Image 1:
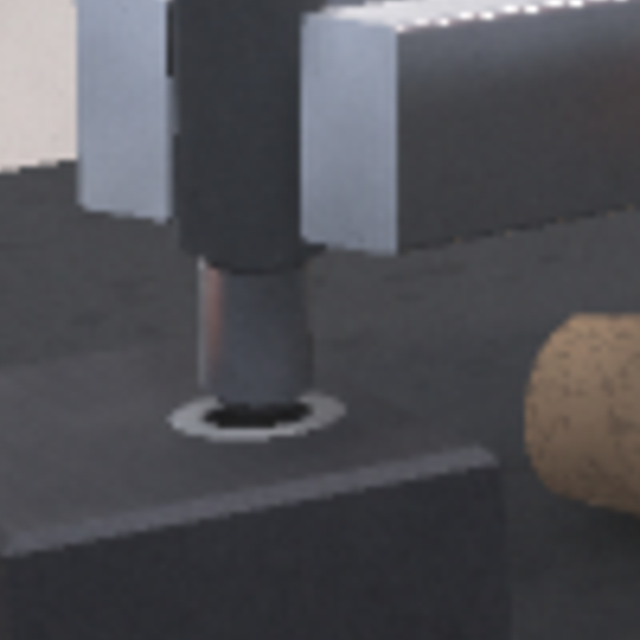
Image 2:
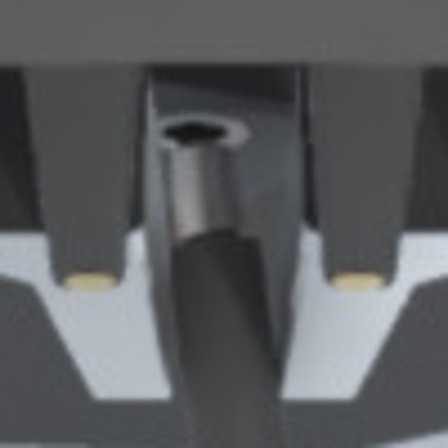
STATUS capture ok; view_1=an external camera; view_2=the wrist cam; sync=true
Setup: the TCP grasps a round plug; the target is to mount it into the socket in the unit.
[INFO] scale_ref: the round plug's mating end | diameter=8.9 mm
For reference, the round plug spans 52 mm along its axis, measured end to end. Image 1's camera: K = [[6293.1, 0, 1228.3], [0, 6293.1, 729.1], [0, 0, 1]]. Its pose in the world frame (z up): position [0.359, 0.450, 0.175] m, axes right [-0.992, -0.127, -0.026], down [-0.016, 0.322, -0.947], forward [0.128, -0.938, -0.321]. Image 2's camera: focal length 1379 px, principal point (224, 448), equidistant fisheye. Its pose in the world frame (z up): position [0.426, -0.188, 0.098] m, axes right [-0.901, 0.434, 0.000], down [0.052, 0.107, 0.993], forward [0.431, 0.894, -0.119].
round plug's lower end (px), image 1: (258, 398)
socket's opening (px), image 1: (257, 414)
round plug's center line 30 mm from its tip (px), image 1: (251, 52)
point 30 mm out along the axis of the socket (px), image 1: (229, 56)
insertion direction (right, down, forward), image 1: [0.03, 0.95, 0.32]
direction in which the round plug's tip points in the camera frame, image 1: [-0.05, 0.90, 0.44]
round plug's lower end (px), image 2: (199, 145)
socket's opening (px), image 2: (195, 133)
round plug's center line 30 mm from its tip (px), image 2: (229, 367)
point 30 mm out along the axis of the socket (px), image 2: (193, 354)
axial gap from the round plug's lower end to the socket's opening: 1.6 mm
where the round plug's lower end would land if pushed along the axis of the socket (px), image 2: (199, 134)
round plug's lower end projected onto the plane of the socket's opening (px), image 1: (259, 416)

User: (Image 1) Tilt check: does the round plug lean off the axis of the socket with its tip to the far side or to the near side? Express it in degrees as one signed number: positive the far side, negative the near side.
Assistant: 8

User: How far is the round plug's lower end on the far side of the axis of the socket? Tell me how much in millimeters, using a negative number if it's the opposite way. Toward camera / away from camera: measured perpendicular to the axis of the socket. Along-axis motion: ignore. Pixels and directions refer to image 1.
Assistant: -0.7
